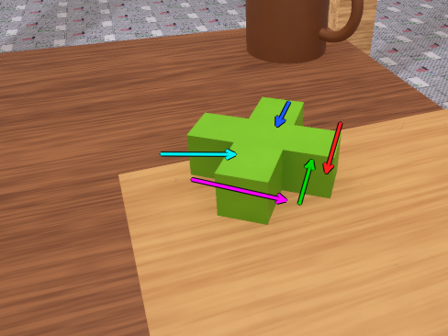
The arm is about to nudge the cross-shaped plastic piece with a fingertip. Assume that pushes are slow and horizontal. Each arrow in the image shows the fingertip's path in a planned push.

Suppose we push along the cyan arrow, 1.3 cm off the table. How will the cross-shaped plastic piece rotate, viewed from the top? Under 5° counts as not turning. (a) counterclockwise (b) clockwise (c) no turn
c
